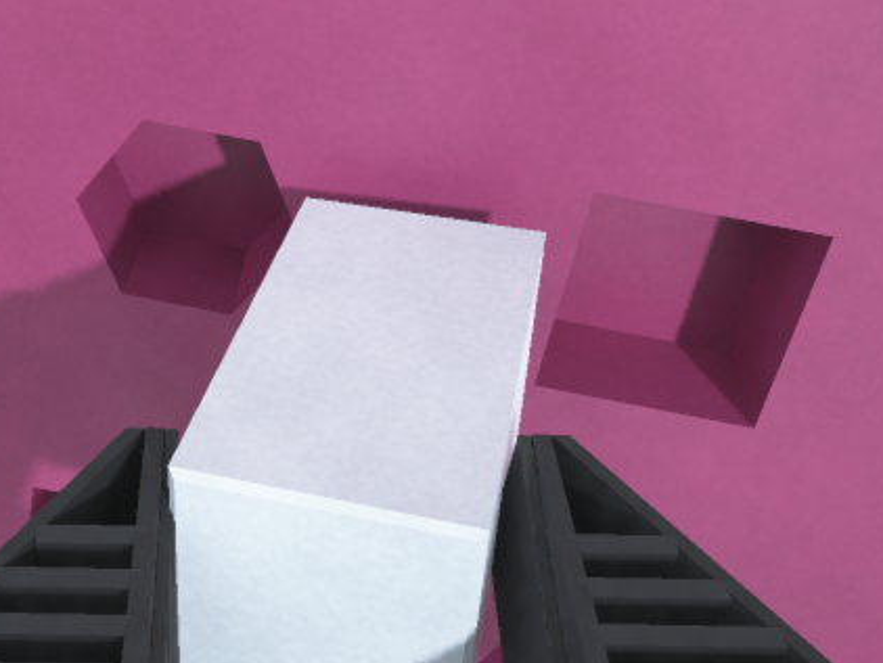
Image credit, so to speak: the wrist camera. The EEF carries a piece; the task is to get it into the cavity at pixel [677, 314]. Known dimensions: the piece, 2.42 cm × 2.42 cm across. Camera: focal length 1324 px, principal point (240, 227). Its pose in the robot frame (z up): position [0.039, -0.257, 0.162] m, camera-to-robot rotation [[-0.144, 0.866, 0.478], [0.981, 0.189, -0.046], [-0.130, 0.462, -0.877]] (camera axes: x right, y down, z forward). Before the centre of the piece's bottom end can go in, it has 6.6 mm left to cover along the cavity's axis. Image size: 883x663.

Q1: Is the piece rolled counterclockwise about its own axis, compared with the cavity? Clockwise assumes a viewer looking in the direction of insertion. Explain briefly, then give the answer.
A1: Across its tip, its midline runs from (310, 293) to (526, 328)
Matched to the cavity, that would run from (311, 281) to (523, 340)
So it's rolled about 8° counterclockwise
Answer: yes

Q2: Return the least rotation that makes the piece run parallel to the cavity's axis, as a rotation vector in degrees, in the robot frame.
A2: [-9, -4, 0]

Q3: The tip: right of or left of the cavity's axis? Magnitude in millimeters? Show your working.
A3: Tip at (416, 310), cavity at (677, 314)
Gap along the axis ≈ 6.6 mm
Pushed straight in, it lands at (416, 279)
Its miss has a component of 252.6 px left
Scale that way ≈ 9.42 px/mm
Offset = 252.6 / 9.42 = 26.8 mm
Answer: left, 26.8 mm

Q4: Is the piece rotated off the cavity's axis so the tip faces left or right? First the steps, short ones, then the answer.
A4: Tip at (416, 310)
30 mm back along its center line: (355, 499)
If it were straight, that would be at (411, 492)
The difference has a component of 57.3 px left
At about 11.57 px/mm, that's 57.3 / 11.57 = 5.0 mm
Its tail end leans asin(5.0 / 30) = 10° that way, so its tip points right
Answer: right

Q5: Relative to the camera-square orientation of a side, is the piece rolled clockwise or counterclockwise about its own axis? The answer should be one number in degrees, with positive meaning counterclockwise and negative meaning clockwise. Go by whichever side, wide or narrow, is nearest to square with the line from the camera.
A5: 11

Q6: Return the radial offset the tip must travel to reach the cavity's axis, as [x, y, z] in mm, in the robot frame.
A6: [-1.8, 28.1, 0.0]

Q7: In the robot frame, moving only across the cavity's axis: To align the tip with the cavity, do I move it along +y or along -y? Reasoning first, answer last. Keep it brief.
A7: Move right ≈ 26.8 mm, along [-0.36, 0.93, 0.00]
Move farther from the camera ≈ 8.4 mm, along [0.93, 0.36, 0.00]
y: 26.8 × 0.93 + 8.4 × 0.36 = 27.9 mm
Answer: +y

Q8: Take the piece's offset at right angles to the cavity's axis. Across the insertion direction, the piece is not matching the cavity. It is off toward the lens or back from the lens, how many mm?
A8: Toward the lens, 8.4 mm.

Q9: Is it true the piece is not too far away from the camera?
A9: Yes

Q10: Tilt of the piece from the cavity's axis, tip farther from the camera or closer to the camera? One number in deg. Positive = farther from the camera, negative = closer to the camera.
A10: -1
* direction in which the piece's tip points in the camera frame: [0.28, -0.49, 0.82]
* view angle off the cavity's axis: 33°
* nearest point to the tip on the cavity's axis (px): (687, 347)
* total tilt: 10°
